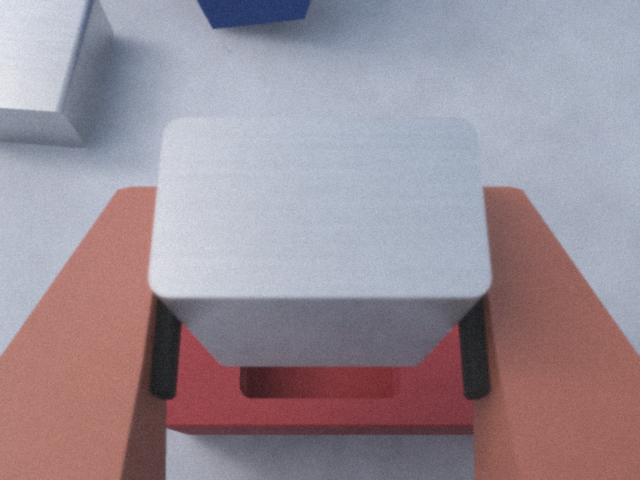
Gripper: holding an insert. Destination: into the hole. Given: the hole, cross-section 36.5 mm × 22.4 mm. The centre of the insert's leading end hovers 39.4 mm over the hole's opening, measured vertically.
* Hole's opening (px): [320, 348]
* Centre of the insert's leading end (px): [319, 304]
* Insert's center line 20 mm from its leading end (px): [319, 268]
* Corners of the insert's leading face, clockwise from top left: [220, 247], [419, 247], [426, 366], [213, 366]
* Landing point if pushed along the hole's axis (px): [319, 348]
